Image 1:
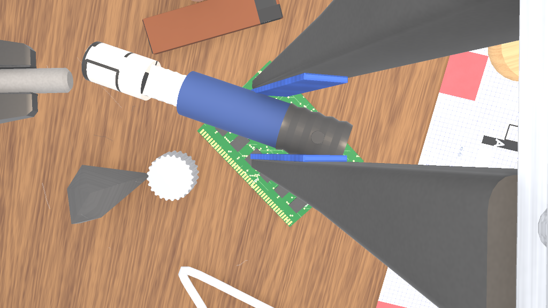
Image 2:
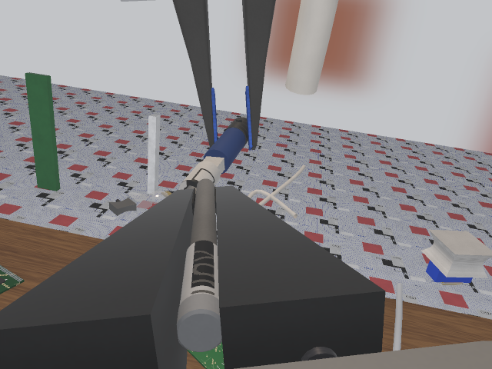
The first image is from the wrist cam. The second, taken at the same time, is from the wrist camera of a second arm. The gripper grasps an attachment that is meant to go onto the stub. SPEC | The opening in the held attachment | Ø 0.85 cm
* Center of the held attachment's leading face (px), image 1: (93, 61)
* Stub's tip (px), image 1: (70, 80)
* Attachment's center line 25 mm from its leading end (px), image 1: (161, 84)
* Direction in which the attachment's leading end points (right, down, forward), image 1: [-0.94, -0.33, 0.12]
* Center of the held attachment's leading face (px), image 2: (191, 193)
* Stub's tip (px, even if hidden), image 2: (205, 186)
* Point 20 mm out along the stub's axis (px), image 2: (206, 174)
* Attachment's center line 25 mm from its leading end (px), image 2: (210, 169)
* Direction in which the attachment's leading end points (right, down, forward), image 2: [-0.27, 0.48, -0.84]
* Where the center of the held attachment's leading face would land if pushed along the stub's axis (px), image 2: (191, 197)
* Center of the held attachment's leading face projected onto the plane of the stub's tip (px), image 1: (74, 61)
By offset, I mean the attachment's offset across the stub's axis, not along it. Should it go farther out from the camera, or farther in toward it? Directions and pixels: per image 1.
Farther in toward the camera, 6 mm.
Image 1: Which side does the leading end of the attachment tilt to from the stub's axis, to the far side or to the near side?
Far side
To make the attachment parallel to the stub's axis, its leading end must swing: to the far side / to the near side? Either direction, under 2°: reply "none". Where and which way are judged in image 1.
Near side
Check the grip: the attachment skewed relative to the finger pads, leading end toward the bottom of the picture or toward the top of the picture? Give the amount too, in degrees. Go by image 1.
19° up
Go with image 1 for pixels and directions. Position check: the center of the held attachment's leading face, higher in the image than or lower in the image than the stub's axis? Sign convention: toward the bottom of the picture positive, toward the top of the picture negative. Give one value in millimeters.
-6
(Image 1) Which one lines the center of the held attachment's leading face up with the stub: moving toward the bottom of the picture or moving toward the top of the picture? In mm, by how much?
6 mm down
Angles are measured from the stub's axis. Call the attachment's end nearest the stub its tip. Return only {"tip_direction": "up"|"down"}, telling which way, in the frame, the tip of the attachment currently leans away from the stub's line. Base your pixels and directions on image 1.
{"tip_direction": "up"}
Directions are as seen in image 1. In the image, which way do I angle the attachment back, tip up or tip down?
Tip down
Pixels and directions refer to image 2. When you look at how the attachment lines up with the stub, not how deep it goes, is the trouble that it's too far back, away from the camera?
Yes
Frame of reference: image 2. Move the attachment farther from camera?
No
